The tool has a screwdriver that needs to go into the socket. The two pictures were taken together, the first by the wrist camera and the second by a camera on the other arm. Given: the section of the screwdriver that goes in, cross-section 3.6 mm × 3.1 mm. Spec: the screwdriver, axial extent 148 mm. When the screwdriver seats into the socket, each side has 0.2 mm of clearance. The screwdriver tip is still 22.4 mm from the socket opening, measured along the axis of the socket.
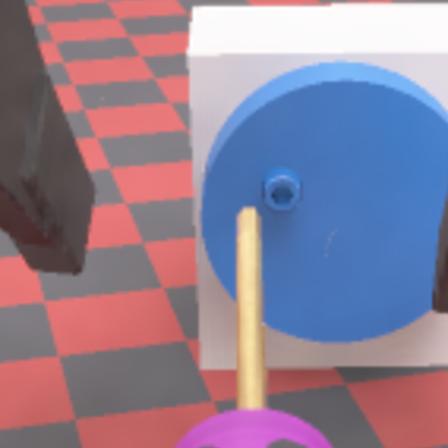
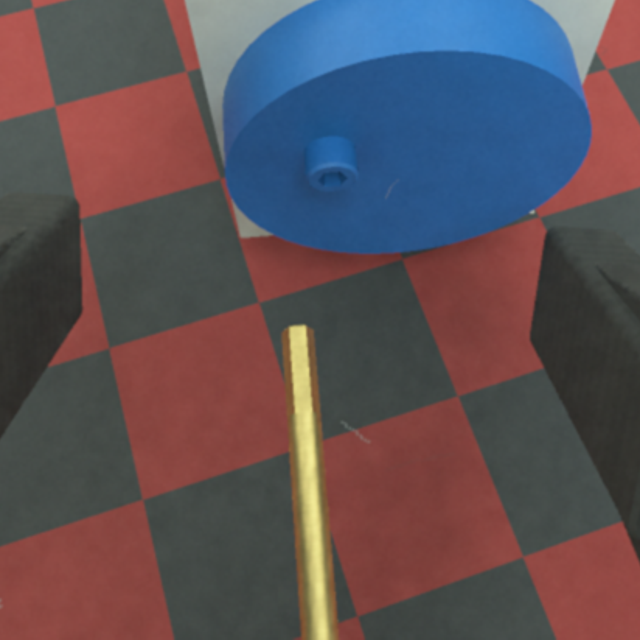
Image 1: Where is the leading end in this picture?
[248, 217]
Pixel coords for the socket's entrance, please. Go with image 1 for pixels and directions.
[282, 195]
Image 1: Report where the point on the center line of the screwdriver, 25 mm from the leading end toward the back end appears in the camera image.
[250, 284]
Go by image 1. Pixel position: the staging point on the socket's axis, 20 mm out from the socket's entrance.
[285, 241]
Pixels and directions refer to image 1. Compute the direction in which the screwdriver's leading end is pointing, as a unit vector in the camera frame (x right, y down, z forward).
[-0.02, -0.53, 0.85]
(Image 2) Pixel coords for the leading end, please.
[297, 329]
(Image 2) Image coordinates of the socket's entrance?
[332, 179]
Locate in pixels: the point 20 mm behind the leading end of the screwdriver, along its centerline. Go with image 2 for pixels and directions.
[310, 512]
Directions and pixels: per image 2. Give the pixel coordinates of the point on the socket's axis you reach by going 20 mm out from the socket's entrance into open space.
[347, 323]
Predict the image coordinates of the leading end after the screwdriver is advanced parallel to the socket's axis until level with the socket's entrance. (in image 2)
[285, 161]
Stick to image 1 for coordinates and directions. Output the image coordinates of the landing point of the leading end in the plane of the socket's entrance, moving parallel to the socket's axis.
[247, 167]
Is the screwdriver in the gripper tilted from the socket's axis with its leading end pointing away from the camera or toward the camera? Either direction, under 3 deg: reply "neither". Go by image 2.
neither
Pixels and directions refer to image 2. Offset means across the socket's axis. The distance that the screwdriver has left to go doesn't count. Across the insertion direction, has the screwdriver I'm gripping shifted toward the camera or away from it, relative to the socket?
It has shifted toward the camera.
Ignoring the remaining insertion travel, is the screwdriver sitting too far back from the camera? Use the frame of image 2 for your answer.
No.
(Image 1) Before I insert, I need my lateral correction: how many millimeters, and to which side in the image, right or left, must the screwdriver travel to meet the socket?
6 mm, right
